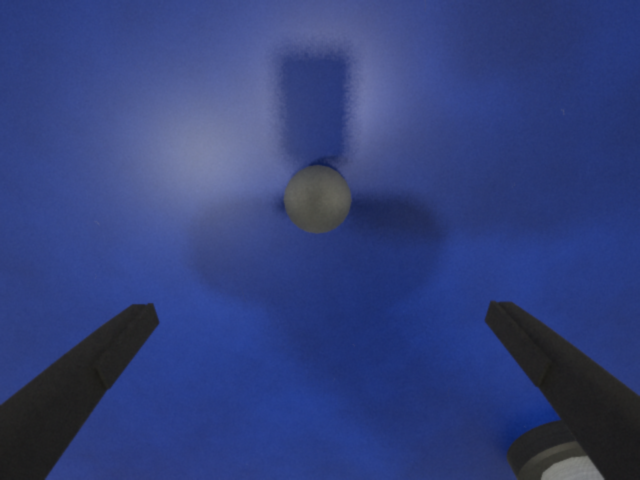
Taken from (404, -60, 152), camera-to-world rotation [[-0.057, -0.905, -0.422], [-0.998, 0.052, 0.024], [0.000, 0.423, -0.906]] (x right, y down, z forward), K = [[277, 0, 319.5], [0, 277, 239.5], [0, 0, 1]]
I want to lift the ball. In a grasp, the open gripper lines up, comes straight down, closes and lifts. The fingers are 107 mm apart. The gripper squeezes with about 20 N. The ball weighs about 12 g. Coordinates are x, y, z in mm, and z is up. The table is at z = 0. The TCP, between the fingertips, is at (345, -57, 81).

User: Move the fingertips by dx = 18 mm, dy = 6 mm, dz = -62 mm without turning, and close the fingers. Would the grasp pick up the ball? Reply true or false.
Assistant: true

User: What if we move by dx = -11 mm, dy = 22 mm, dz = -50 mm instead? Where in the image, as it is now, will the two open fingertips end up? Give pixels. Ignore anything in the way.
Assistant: (173, 266) and (384, 264)

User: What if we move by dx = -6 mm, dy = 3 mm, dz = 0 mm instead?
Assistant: (152, 327) and (472, 325)

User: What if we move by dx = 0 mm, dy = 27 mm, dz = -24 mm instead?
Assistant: (122, 276) and (385, 275)

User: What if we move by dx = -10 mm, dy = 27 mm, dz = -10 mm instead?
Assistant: (109, 319) and (394, 317)
